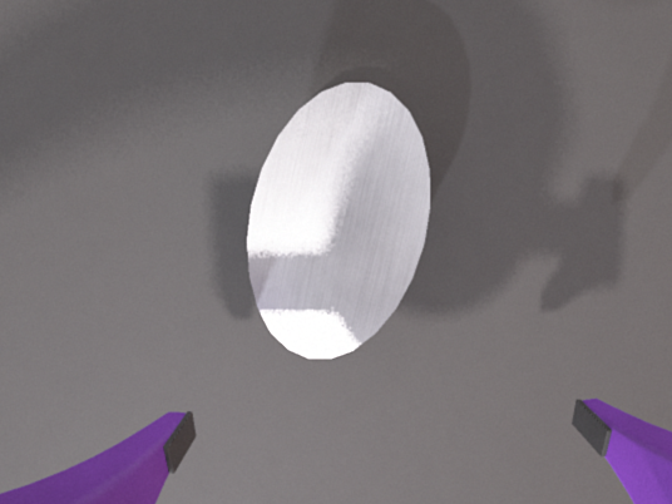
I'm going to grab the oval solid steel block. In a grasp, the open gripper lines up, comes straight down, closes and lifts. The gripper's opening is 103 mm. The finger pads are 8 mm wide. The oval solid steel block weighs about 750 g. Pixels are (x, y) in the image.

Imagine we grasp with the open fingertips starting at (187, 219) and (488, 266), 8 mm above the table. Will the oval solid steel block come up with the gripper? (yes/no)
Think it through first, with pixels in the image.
Way in: clear.
The fingers overlap it by 25 mm from their tips.
Width at the pads: 47 mm
Once gripped, the pads press on it about 5° from head-on.
Weight: about 750 g
Center of mass: (339, 219), 8 mm horizontally from the middle of where it's gripped
The pads can hold that.
Answer: yes
